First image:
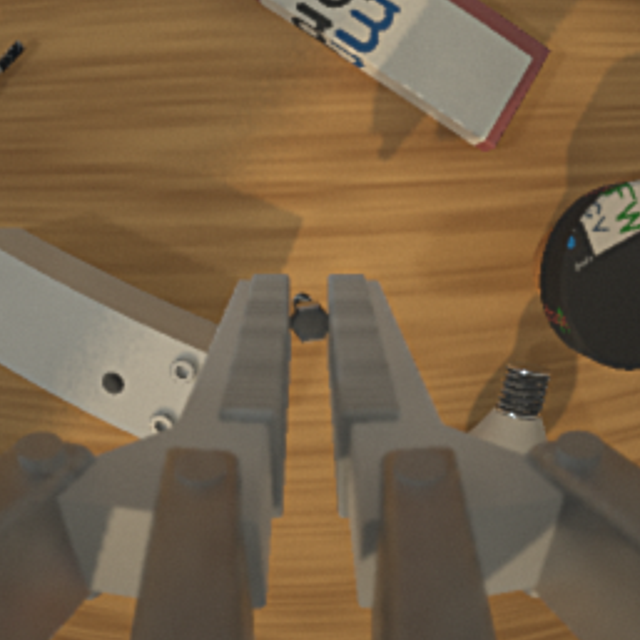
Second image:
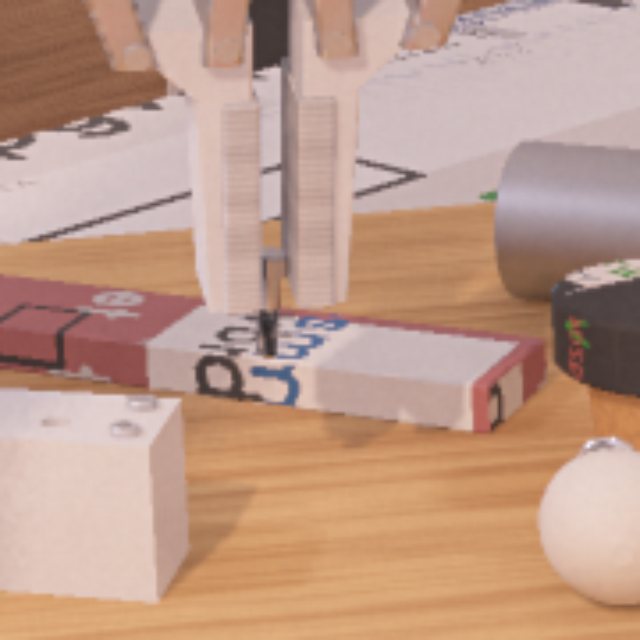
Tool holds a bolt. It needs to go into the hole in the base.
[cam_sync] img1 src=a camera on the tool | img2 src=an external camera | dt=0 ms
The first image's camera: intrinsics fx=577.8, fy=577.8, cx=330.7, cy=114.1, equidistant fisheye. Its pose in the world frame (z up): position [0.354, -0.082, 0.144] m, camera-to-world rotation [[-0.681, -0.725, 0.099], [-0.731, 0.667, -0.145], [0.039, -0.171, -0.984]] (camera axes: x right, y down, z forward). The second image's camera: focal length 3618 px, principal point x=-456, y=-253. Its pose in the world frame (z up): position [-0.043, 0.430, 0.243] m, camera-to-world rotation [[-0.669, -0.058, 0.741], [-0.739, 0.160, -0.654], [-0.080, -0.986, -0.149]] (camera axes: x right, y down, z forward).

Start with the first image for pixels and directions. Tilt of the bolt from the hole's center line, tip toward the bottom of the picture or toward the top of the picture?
Up

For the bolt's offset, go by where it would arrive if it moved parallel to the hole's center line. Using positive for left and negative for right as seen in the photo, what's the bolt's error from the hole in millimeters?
-40 mm

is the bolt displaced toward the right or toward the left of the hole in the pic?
toward the right

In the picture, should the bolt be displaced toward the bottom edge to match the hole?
Yes

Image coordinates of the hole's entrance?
x=112, y=383

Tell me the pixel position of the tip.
x=302, y=302

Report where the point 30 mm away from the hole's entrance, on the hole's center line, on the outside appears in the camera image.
x=56, y=429

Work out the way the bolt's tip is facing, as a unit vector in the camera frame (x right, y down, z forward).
[-0.13, 0.13, 0.98]

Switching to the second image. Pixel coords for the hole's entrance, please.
x=56, y=422

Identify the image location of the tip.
x=266, y=355

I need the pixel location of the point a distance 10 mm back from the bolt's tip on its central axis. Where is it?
x=269, y=301

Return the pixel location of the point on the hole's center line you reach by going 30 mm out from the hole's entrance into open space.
x=45, y=254

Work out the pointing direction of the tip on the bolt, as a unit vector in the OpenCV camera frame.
[-0.01, 0.98, 0.20]

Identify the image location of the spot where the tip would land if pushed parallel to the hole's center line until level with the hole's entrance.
x=267, y=368

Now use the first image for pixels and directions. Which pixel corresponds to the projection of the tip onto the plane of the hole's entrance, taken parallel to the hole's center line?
x=302, y=300
